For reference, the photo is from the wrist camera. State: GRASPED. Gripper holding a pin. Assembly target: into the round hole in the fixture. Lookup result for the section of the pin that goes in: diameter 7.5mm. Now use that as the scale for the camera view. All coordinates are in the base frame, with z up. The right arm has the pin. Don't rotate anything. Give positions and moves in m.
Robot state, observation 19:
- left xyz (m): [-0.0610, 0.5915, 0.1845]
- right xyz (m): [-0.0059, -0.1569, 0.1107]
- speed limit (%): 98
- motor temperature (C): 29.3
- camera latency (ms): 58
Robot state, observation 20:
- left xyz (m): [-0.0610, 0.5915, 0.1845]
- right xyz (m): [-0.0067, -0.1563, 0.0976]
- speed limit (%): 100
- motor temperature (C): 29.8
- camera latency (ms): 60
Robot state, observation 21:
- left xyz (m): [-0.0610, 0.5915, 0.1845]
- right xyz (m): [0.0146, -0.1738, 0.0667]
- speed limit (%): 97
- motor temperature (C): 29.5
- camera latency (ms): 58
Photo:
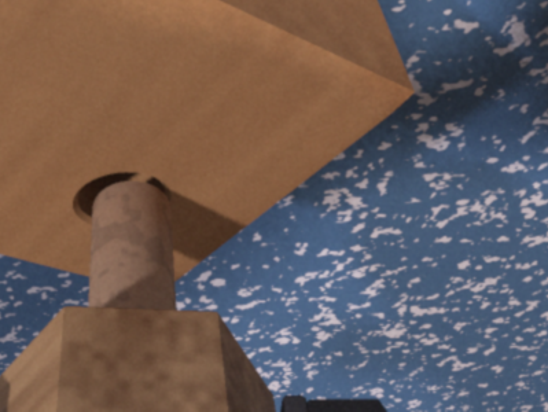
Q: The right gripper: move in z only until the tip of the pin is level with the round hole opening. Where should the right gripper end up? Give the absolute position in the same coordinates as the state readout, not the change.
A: [0.0146, -0.1738, 0.0657]
